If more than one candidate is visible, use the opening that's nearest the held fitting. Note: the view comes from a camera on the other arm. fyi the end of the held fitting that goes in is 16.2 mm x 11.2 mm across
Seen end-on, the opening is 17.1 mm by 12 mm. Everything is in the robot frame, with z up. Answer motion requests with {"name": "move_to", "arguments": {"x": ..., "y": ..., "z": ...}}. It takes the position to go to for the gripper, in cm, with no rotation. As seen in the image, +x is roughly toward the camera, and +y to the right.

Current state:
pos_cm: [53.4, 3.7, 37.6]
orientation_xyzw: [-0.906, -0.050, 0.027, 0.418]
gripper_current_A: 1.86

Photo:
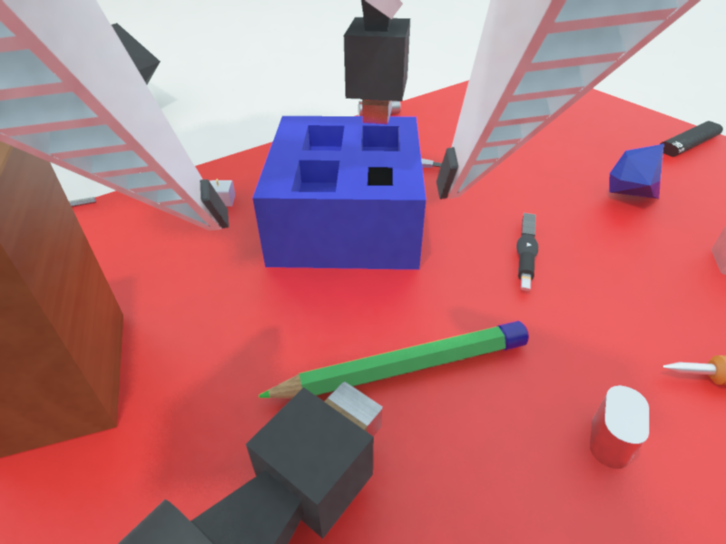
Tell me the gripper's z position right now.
37.6 cm
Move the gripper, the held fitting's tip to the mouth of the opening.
{"name": "move_to", "arguments": {"x": 54.0, "y": 3.8, "z": 34.9}}
